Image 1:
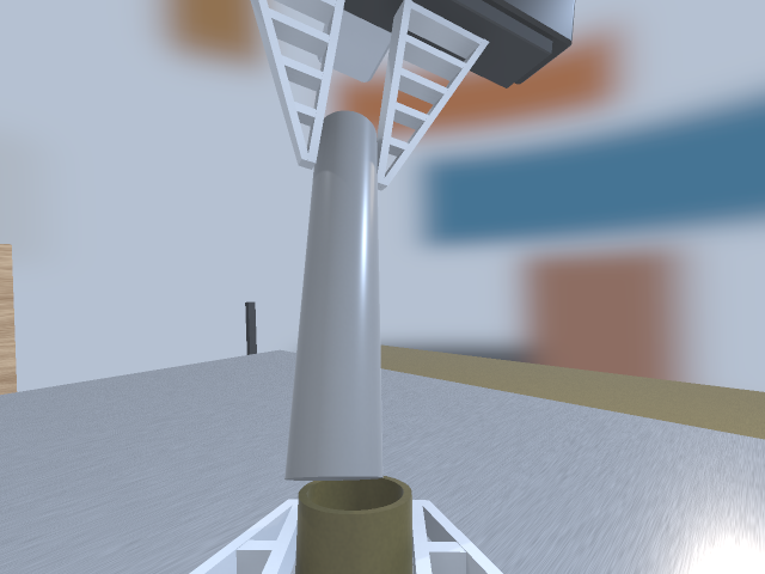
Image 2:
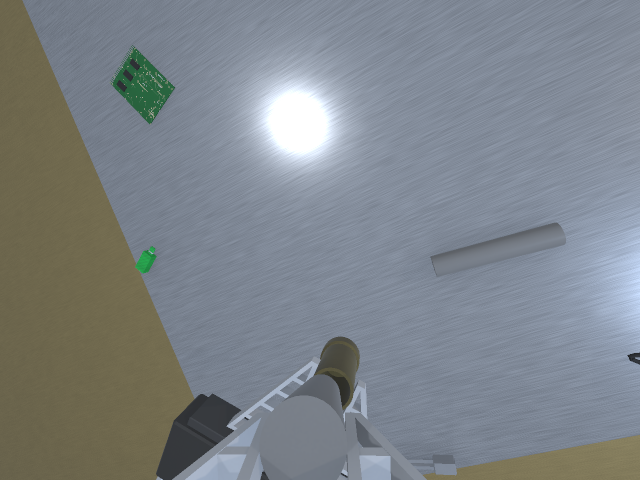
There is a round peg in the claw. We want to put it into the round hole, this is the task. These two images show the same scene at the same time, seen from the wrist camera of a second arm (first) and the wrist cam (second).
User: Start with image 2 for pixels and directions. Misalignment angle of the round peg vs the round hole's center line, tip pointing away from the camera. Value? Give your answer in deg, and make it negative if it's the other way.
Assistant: 19.1
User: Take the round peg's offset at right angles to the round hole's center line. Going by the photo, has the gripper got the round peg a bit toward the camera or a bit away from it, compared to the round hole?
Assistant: A bit away from the camera, 2.7 mm.
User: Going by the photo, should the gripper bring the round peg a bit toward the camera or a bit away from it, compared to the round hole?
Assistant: A bit toward the camera, 2.7 mm.
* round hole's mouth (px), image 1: (355, 490)
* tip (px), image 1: (334, 478)
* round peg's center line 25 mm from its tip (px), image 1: (339, 356)
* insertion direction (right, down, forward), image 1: [0.00, 0.99, -0.17]
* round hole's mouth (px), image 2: (331, 390)
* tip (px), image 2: (321, 394)
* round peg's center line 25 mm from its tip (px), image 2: (318, 400)
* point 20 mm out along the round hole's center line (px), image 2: (326, 408)
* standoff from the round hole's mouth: 3.2 mm
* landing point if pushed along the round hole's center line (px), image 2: (322, 391)
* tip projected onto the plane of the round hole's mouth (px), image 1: (334, 496)
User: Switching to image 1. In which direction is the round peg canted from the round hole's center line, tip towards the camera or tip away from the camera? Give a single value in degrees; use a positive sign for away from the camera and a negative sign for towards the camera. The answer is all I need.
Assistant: -19.1
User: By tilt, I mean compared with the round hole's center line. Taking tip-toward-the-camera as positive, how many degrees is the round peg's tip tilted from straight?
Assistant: 19.1 degrees
